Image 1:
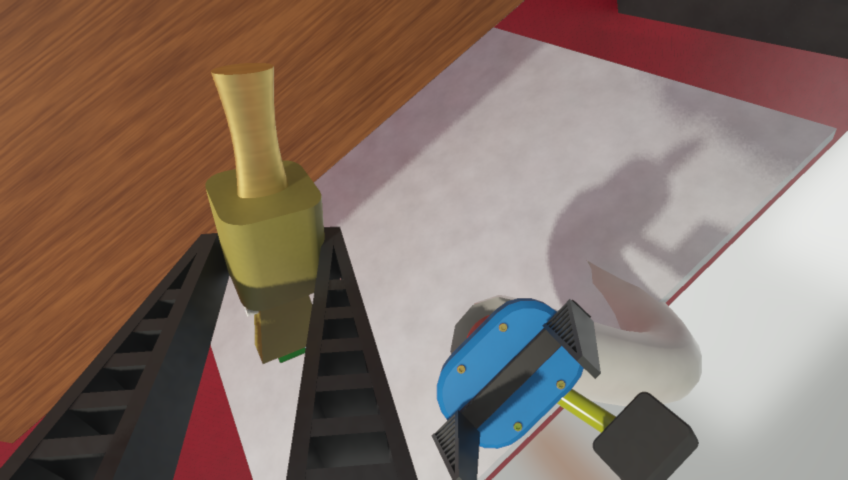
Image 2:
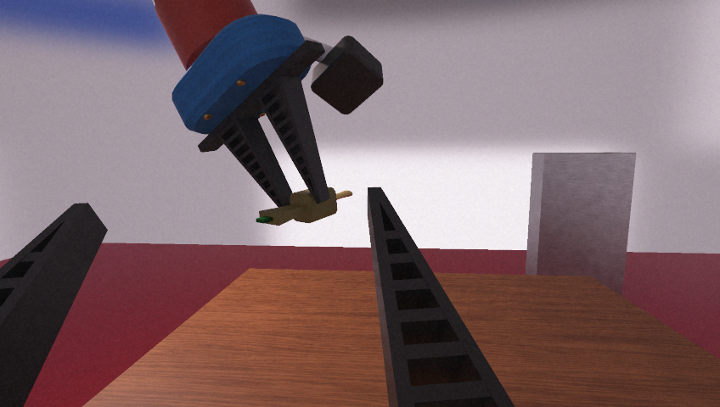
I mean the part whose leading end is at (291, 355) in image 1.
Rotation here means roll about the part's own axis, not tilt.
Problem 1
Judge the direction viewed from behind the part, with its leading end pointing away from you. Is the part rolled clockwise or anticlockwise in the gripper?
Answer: Anticlockwise
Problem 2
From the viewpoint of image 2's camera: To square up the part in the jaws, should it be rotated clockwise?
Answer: No
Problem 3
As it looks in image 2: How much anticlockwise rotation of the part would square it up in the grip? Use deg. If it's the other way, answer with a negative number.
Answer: 28
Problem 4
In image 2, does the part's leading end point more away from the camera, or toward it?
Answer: Toward
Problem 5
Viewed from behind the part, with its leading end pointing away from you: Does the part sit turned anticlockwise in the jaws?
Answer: Yes
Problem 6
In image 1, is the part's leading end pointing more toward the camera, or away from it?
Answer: Away
